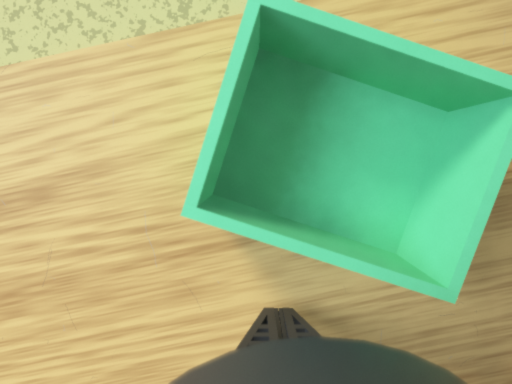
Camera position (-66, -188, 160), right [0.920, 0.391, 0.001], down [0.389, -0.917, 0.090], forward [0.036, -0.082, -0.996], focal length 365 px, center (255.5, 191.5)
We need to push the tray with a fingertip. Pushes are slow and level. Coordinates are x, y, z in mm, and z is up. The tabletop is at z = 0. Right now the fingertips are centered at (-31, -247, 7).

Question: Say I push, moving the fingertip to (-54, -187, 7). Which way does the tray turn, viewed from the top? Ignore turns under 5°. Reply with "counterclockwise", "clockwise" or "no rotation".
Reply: clockwise

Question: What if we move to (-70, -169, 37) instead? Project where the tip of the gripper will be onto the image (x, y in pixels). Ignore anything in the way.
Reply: (268, 100)

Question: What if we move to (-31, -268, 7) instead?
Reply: (259, 358)
